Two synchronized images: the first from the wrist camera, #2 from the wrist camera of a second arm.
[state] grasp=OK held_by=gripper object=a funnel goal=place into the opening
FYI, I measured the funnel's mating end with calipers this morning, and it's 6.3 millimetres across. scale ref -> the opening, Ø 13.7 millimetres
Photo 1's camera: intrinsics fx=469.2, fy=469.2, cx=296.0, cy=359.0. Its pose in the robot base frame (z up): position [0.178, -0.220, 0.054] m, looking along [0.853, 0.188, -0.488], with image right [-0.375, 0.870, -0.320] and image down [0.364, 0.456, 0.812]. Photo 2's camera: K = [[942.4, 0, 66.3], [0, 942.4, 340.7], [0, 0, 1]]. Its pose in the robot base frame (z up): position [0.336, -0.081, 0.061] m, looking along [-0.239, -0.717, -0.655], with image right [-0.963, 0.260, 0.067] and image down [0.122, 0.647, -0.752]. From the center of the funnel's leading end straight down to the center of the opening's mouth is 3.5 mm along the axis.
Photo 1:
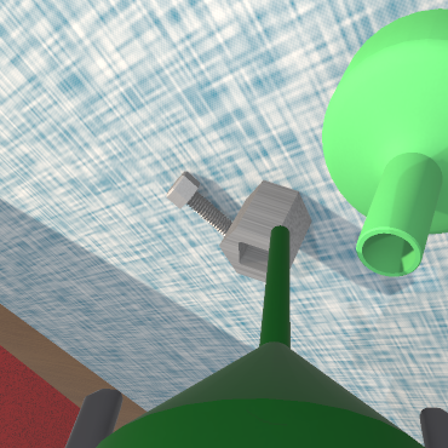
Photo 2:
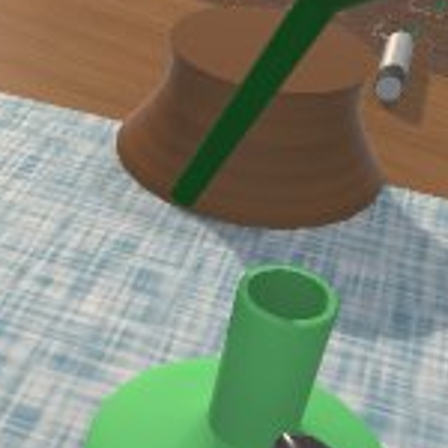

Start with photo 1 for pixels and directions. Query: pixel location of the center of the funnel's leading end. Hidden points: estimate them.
[280, 234]

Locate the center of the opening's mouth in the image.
[388, 254]

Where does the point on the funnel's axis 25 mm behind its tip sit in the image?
[277, 296]

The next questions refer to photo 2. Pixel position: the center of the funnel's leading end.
[182, 197]

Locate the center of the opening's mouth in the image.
[288, 293]

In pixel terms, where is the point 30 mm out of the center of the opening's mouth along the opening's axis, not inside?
[333, 133]

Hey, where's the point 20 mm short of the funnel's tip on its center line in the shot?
[241, 112]

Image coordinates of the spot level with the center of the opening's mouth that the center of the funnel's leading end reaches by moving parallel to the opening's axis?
[179, 212]

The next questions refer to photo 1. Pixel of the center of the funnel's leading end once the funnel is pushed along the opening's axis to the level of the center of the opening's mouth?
[284, 225]

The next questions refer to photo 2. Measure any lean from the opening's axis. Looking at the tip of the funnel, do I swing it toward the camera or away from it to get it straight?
Toward

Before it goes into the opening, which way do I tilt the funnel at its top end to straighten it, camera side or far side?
Far side

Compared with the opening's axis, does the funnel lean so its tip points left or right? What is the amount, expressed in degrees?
21.6° left

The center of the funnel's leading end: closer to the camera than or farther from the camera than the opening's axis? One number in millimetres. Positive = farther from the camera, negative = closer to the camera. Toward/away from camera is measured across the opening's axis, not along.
18.0

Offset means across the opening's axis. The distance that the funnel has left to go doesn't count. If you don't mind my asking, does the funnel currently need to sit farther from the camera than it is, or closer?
closer
